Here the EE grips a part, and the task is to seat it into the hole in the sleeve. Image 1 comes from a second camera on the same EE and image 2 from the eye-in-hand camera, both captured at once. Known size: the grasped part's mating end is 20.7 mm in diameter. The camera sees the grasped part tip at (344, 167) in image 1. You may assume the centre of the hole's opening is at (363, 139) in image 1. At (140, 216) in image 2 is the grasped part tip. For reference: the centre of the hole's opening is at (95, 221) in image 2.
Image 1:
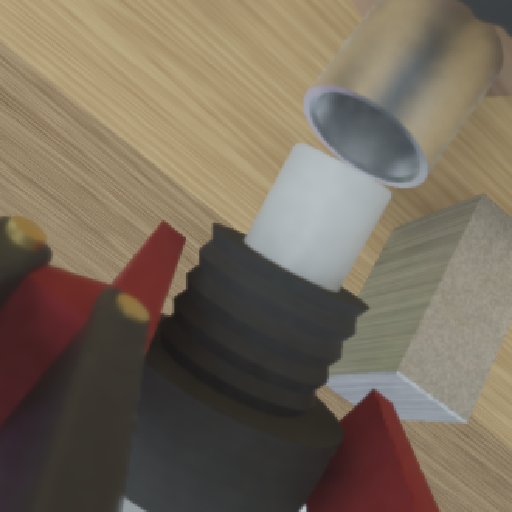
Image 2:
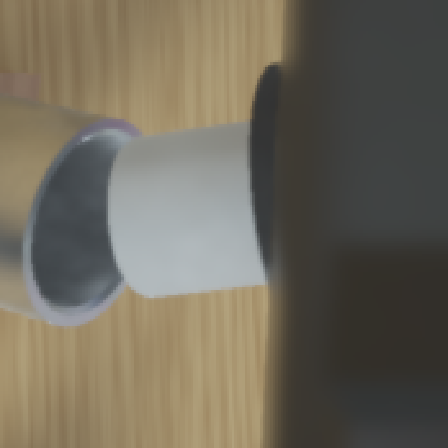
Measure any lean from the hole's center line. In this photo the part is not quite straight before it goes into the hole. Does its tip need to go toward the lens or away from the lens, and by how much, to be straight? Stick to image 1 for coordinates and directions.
Away from the lens, 20°
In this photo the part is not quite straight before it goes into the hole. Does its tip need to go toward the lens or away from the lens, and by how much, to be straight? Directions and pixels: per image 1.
Away from the lens, 20°
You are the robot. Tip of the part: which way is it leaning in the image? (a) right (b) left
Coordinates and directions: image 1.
b
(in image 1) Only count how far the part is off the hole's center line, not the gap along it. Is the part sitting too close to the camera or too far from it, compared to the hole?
Too far
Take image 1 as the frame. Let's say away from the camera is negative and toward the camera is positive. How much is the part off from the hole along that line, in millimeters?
-2.6 mm
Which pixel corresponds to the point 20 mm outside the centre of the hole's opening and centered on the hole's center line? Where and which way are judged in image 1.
(302, 222)
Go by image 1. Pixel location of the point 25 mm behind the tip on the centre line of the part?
(281, 283)
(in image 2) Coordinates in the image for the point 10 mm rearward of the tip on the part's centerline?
(212, 207)
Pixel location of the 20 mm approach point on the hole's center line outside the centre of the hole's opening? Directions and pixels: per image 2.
(223, 255)
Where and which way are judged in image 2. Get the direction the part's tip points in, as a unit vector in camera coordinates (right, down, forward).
[-0.97, 0.16, 0.19]
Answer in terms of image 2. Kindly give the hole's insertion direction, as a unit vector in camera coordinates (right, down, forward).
[-0.90, -0.12, 0.42]
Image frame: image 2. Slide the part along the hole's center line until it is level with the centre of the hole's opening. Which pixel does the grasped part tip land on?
(106, 207)
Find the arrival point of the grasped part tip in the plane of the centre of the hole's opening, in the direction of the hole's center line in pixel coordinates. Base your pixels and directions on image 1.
(360, 145)
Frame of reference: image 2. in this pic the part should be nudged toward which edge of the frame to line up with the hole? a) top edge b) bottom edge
b
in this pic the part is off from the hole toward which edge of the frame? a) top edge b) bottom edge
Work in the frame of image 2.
a
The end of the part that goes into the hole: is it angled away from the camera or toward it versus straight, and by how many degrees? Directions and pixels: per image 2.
Toward the camera, 8°
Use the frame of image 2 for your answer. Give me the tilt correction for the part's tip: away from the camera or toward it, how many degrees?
Away from the camera, 8°
